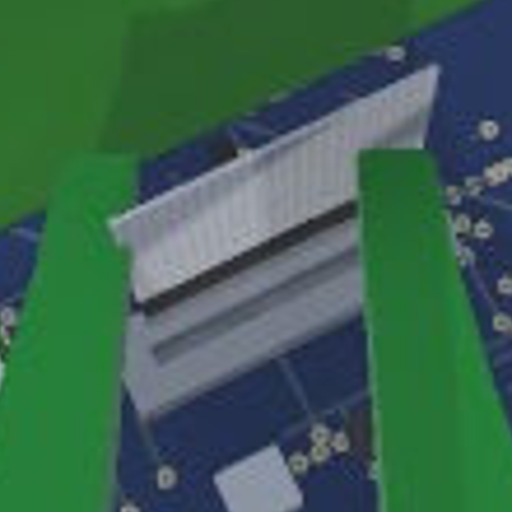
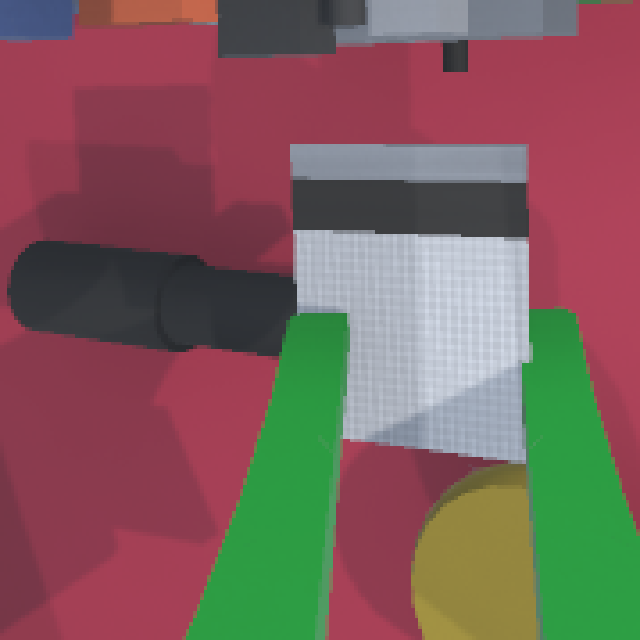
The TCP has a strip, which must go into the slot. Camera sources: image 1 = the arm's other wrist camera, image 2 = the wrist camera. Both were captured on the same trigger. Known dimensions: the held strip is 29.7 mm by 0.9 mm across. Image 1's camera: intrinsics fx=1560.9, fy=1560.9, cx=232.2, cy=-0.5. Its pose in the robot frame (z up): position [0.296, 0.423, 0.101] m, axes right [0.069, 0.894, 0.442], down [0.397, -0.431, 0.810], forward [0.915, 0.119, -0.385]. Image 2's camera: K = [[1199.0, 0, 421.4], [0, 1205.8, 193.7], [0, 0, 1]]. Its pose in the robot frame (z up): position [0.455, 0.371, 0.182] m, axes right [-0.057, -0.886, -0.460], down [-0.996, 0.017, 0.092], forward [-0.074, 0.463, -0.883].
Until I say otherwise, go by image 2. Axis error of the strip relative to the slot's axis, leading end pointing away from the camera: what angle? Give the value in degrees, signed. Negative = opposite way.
0

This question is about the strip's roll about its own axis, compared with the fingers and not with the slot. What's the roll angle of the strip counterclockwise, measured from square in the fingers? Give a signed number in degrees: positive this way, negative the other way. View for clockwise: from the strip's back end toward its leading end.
26

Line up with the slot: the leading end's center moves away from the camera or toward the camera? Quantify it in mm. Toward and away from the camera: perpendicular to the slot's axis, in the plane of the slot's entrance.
0 mm
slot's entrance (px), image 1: [283, 291]
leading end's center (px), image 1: [280, 259]
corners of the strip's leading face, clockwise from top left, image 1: [148, 319], [405, 192], [409, 200], [152, 327]
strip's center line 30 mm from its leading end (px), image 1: [277, 162]
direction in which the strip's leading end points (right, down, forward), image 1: [0.04, 0.42, 0.91]
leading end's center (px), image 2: [402, 144]
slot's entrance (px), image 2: [397, 41]
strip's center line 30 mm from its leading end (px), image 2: [410, 407]
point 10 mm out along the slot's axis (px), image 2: [400, 131]
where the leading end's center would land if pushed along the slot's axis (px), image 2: [400, 41]
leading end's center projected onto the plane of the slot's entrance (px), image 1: [281, 287]
